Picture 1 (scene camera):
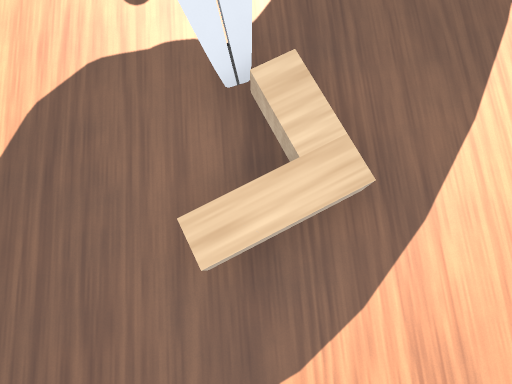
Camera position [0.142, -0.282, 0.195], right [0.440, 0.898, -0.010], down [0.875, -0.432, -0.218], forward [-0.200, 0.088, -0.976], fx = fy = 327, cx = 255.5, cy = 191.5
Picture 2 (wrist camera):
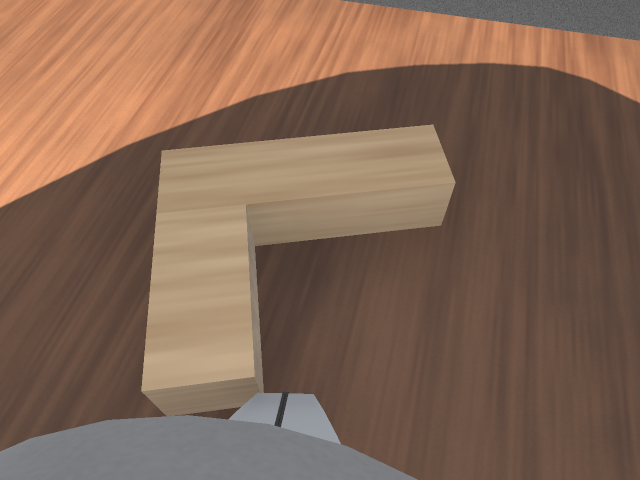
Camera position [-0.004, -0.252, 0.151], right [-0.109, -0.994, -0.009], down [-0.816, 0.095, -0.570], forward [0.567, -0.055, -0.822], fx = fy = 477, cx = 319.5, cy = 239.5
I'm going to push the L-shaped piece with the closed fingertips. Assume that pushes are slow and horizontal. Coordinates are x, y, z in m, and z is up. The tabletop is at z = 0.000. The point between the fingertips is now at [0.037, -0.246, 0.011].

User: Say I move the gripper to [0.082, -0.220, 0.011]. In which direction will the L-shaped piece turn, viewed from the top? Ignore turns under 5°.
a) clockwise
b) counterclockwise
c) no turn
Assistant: a

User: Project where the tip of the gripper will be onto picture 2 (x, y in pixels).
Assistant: [201, 276]

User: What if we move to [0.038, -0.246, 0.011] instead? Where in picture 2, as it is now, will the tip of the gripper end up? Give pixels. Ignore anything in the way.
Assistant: [286, 400]

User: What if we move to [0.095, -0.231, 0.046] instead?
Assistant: [214, 176]
